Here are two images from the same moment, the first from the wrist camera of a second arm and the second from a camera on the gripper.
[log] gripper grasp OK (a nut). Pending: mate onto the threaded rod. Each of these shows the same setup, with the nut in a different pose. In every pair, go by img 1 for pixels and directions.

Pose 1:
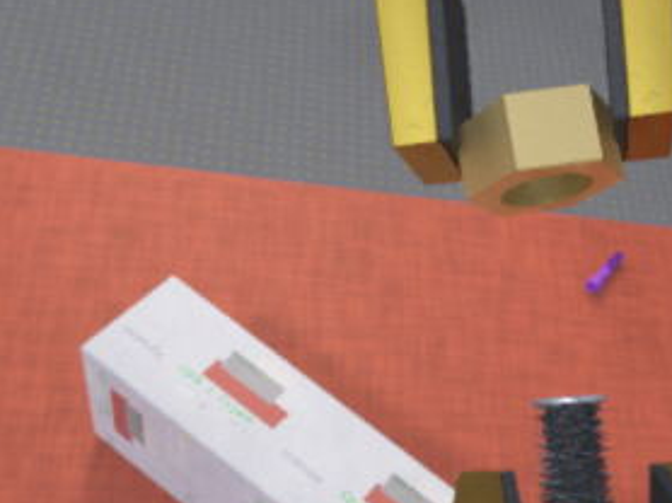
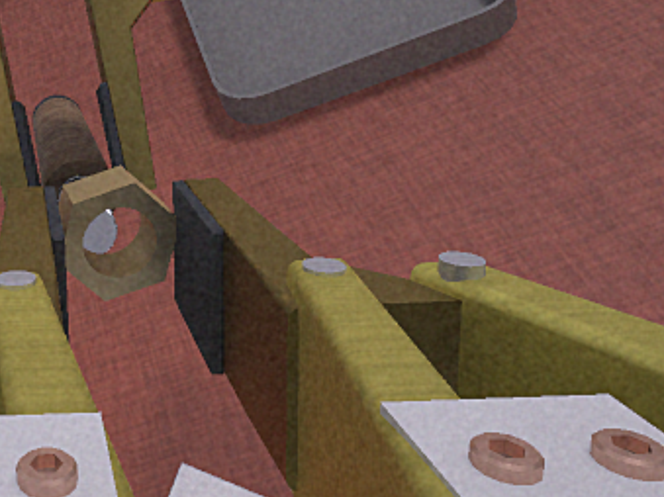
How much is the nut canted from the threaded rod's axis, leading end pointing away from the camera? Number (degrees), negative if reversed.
-4
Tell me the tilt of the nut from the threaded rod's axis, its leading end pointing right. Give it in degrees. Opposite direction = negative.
6
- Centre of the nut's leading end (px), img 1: (546, 190)
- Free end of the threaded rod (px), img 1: (569, 397)
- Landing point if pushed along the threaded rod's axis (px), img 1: (562, 396)

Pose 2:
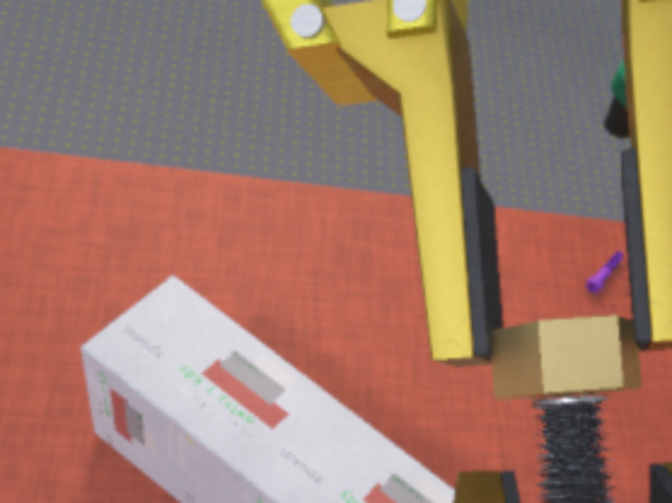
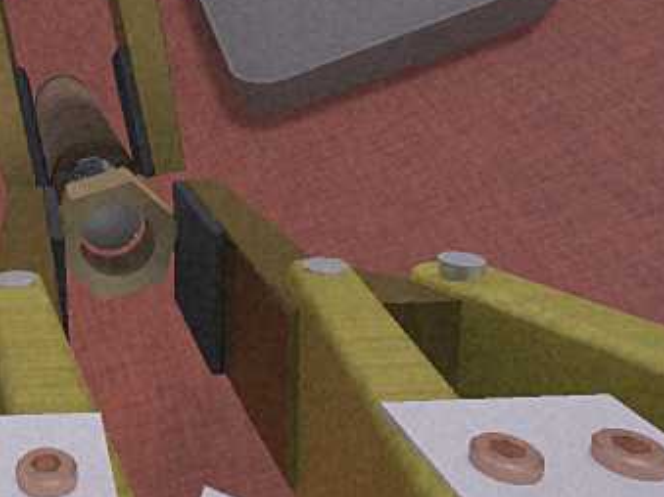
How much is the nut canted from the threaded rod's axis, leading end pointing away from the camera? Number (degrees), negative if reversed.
0
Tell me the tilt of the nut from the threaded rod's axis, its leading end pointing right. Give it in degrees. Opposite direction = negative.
0
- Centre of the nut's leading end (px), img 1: (568, 394)
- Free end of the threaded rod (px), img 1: (569, 397)
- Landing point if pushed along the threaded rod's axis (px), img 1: (569, 397)

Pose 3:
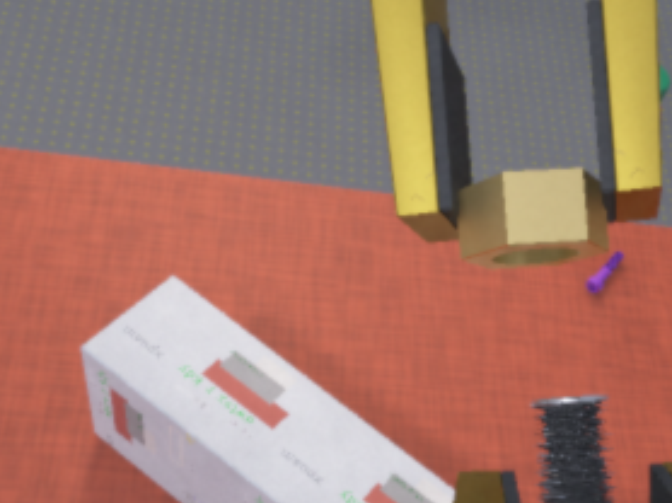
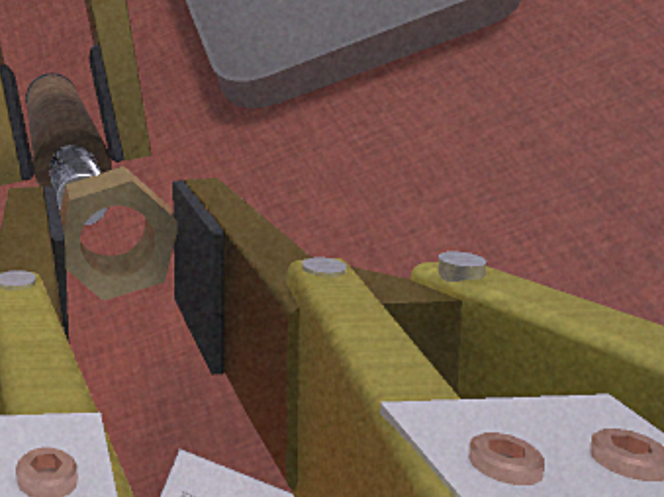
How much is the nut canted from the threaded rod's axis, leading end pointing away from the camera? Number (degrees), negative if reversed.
0
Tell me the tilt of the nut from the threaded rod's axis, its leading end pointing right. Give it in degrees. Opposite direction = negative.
0
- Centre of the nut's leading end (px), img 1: (535, 256)
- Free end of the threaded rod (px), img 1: (569, 397)
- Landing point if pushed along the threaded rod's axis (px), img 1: (546, 399)
